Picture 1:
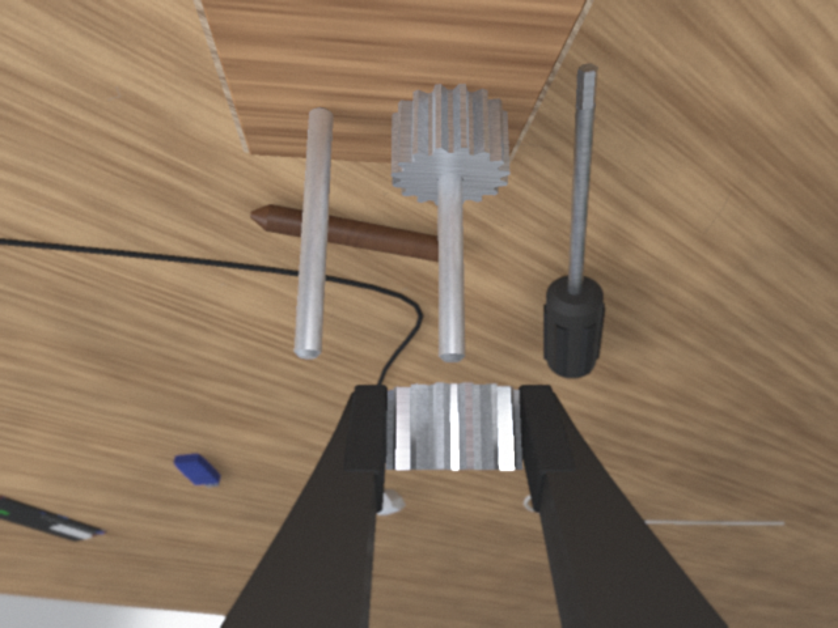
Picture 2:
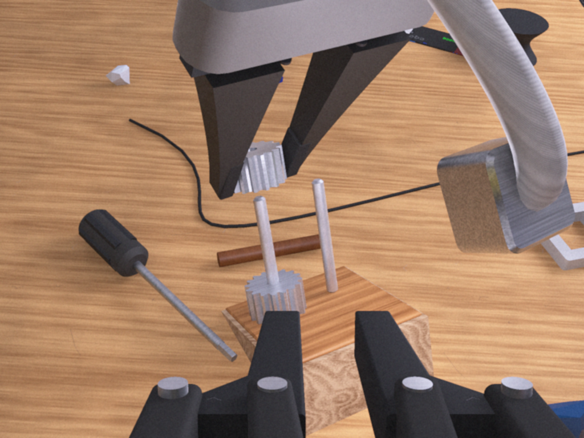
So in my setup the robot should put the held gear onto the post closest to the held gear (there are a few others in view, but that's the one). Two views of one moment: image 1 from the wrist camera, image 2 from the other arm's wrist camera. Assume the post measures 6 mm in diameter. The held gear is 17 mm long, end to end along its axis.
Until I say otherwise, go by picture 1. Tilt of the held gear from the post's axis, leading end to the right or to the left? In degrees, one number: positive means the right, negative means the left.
0

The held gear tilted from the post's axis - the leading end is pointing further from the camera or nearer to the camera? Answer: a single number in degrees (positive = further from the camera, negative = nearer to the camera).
0
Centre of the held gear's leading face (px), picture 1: [452, 392]
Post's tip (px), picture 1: [452, 361]
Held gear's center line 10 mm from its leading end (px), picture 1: [453, 437]
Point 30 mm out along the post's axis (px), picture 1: [453, 500]
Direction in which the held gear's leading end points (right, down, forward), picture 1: [0.00, -0.97, 0.26]
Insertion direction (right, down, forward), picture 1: [0.00, -0.96, 0.27]
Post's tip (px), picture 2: [258, 197]
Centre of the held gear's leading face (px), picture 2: [256, 183]
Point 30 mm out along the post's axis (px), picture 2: [248, 136]
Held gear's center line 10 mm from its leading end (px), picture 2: [252, 163]
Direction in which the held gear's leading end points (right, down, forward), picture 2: [0.15, 0.93, 0.34]
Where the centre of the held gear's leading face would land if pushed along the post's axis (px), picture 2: [258, 197]
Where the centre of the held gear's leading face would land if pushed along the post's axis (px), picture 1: [452, 361]
